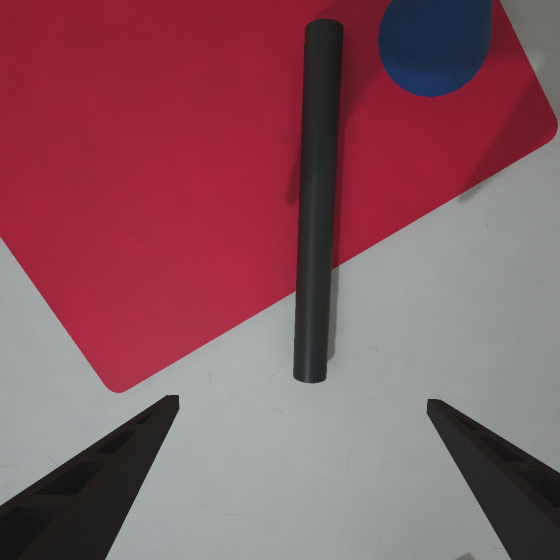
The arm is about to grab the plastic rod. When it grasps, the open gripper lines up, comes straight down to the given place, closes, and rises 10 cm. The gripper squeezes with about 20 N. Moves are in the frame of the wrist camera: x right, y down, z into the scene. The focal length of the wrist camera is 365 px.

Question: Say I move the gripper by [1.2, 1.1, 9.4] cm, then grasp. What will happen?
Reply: It's held firmly, and lifts cleanly.

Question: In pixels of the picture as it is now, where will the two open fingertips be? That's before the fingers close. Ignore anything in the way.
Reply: [241, 368] and [382, 369]

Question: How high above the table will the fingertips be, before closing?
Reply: 0.7 cm

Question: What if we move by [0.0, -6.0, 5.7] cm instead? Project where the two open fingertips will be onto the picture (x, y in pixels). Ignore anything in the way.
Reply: [210, 244] and [380, 244]

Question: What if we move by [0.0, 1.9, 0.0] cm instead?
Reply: [179, 457] and [427, 462]
